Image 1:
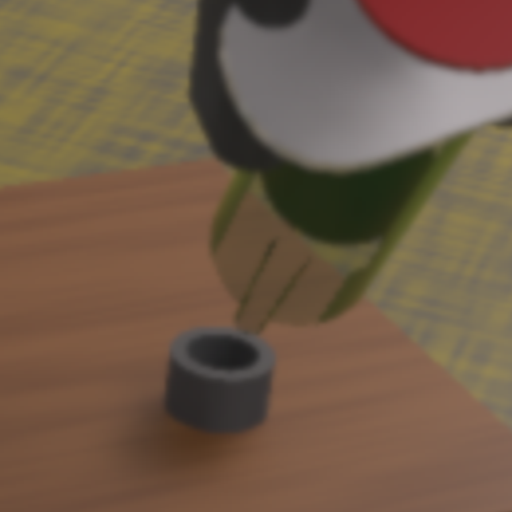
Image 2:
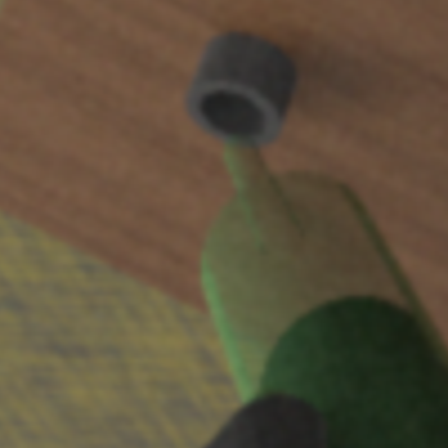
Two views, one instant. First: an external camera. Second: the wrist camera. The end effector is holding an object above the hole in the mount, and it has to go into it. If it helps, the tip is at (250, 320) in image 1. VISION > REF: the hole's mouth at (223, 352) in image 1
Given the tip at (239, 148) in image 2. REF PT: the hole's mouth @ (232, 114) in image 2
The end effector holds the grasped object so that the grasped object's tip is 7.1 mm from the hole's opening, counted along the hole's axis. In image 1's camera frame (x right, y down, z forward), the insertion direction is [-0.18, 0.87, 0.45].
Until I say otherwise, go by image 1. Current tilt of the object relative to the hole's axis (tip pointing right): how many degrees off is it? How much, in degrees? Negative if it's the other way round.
-8
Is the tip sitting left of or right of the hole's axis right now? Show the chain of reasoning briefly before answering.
Tip at (250, 320), hole at (223, 352)
Gap along the axis ≈ 7.1 mm
Pushed straight in, it lands at (242, 380)
Its miss has a component of 22.6 px right
Scale that way ≈ 9.89 px/mm
Offset = 22.6 / 9.89 = 2.3 mm
Answer: right
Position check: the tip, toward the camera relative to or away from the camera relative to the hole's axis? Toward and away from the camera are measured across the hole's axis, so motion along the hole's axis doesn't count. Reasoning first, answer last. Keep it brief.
Image 1: tip at (250, 320), hole at (223, 352)
Image 2: tip at (239, 148), hole at (232, 114)
Let g be the gap along the axis, d the offset away from image 1's camera, and s the offset to the right in image 1
s ≈ 2.3 mm
In image 1 it looks 3.5 mm out along the axis: 0.87 g + 0.49 d = 3.5
In image 2 it looks 1.8 mm across the axis (right is positive): -0.66 d - 0.75 s = 1.8
Solving: g = 7.0 mm, d = -5.3 mm
Answer: toward
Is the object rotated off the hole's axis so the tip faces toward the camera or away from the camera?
away
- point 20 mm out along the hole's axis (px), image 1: (245, 179)
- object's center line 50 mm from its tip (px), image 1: (359, 135)
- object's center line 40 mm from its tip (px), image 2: (342, 371)
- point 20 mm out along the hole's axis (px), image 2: (171, 283)
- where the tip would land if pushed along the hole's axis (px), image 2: (259, 91)
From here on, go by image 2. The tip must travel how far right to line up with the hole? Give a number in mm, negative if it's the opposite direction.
-1.8
